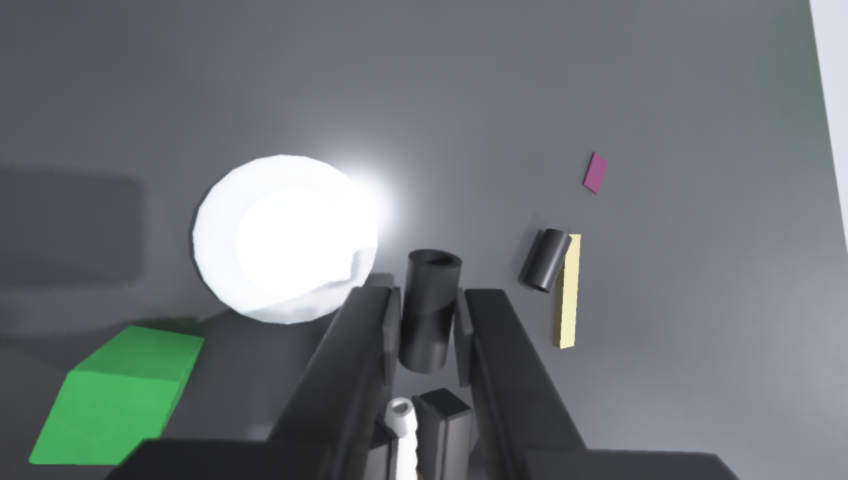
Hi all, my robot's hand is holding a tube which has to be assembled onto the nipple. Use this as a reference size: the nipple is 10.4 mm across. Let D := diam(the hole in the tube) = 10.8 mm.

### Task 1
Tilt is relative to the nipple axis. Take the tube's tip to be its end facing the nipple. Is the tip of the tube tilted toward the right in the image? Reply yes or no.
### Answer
no

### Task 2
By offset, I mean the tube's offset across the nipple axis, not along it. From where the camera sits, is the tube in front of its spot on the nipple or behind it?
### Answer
behind

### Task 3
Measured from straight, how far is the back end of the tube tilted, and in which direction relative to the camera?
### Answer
5°, toward the camera

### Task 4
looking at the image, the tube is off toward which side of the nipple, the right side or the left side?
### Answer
the right side
